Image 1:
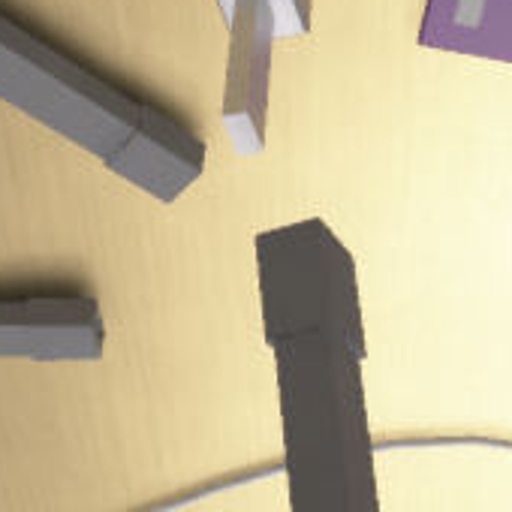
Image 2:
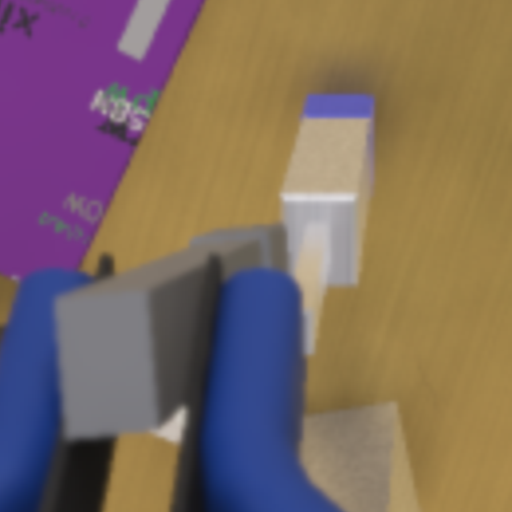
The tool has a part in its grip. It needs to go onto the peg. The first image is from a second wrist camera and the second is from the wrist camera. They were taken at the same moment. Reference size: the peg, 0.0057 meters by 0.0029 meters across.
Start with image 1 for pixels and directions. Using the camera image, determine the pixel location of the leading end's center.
(305, 245)
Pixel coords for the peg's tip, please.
(242, 134)
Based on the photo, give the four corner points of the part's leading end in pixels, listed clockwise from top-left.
(252, 233), (319, 214), (355, 256), (292, 273)
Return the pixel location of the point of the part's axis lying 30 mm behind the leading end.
(334, 492)
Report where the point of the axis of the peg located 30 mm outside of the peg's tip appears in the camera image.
(223, 330)
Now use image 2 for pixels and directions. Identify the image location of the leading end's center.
(253, 275)
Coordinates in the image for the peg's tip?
(299, 332)
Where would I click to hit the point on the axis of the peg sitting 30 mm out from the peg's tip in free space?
(270, 469)
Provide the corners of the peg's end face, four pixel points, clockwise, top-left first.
(286, 309), (312, 310), (312, 354), (287, 354)
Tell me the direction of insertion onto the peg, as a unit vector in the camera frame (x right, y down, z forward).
[0.03, -0.28, 0.96]
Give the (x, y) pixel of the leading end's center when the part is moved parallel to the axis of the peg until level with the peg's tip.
(262, 245)
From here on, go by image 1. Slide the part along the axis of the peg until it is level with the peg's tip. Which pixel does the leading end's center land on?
(307, 198)
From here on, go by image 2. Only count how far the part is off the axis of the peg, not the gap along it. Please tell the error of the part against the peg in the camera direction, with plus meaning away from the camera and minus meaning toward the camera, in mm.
-9.3 mm
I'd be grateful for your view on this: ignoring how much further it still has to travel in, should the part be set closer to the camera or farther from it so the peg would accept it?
farther
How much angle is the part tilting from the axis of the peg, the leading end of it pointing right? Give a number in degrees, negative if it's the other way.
6.3
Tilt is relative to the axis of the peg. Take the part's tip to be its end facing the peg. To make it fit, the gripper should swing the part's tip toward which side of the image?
Left
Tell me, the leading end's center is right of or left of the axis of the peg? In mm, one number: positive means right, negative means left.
-6.5
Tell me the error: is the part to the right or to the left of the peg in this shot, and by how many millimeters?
To the left, 6.5 millimeters
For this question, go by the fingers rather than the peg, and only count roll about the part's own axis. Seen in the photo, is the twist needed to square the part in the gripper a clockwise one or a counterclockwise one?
It's a clockwise twist.
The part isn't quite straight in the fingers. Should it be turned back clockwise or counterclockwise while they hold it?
It should be turned back clockwise, 5.3 degrees.
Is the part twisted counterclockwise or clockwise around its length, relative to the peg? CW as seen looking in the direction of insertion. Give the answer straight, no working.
counterclockwise
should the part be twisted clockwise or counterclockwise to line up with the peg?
clockwise
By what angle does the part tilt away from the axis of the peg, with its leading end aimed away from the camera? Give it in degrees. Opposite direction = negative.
17.5
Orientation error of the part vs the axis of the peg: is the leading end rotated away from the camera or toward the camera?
away
